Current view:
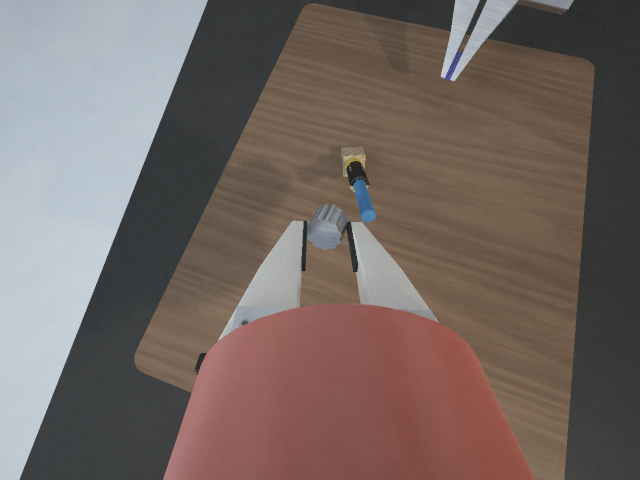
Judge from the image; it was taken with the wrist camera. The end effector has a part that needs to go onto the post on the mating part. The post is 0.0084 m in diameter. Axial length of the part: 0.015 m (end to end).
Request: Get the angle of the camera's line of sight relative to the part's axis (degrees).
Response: 37.2°
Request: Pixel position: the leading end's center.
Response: [330, 219]
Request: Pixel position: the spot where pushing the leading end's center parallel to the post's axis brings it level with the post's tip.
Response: [330, 216]
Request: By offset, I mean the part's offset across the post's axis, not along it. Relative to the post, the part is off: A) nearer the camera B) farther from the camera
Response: A
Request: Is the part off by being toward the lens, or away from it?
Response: Toward the lens, 5.3 mm.
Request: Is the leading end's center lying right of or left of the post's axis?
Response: Left
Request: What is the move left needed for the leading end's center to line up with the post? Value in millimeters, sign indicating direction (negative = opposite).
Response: -21.8
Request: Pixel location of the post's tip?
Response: [368, 216]
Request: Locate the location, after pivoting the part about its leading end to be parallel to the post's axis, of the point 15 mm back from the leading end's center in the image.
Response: [332, 235]
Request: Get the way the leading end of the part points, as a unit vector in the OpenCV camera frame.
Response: [0.32, -0.59, 0.74]
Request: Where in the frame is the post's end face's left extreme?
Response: [361, 217]
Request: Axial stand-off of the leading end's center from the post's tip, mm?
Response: 3.5 mm
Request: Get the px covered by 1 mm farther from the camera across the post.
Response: 1.4
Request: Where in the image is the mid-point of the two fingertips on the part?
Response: [327, 224]
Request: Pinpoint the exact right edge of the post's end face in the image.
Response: [375, 214]
